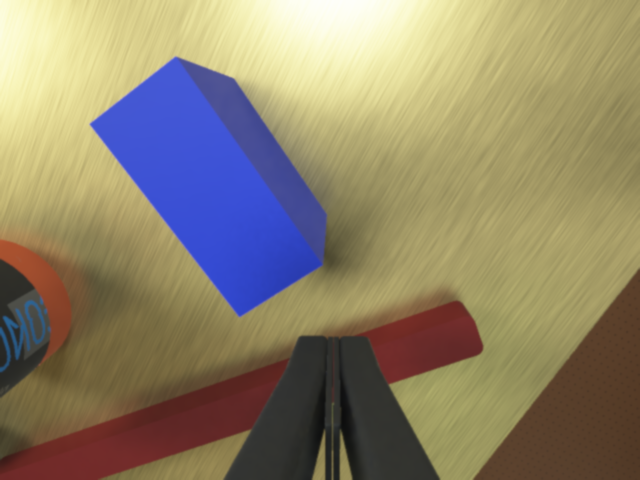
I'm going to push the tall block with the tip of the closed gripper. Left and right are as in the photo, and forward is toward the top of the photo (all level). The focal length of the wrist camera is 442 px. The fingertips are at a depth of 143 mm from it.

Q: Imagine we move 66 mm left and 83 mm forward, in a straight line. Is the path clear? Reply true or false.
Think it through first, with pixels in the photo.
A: Path of the gripper's tip: [333, 364] to [99, 97]
Height above the table: 47 mm to 47 mm
After 19 mm, a finger hits the tall block at [243, 313].
Answer: false

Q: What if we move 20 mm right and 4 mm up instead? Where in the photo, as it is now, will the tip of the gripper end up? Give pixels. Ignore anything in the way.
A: [396, 372]

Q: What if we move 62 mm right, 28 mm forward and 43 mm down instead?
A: [490, 245]

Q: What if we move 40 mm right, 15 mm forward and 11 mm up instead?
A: [472, 341]

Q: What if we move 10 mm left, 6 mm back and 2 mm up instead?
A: [302, 385]
